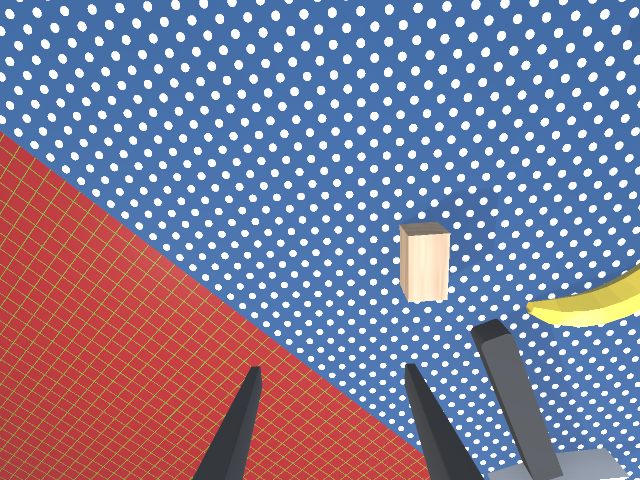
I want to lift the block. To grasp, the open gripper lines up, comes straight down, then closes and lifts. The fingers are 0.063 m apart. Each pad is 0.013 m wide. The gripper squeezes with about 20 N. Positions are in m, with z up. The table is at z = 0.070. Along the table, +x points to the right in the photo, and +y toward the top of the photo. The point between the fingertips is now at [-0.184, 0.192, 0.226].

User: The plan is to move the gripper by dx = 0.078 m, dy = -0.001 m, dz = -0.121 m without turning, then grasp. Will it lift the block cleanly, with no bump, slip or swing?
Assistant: No.
